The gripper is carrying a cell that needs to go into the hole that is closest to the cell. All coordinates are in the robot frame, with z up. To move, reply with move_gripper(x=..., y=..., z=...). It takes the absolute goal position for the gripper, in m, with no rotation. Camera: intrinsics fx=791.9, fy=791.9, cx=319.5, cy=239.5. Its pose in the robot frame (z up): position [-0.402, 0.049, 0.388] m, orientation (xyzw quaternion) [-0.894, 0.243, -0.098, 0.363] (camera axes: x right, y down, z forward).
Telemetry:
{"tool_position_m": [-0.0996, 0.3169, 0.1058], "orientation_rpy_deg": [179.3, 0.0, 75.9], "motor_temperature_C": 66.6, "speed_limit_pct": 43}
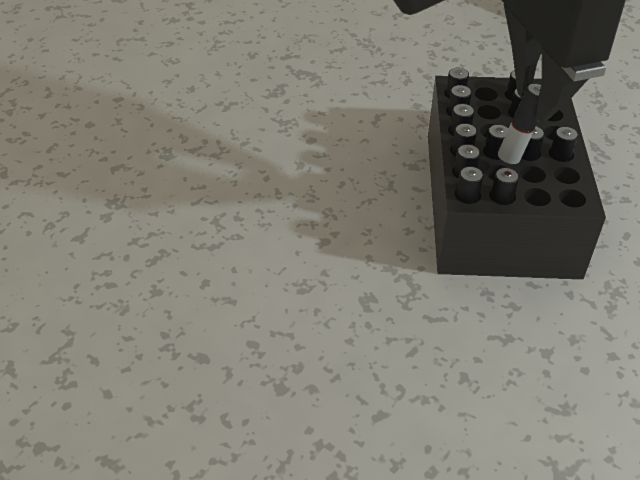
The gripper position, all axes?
[-0.0996, 0.3169, 0.1058]

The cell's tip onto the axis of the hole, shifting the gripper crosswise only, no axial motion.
move_gripper(x=-0.1037, y=0.3183, z=0.1058)
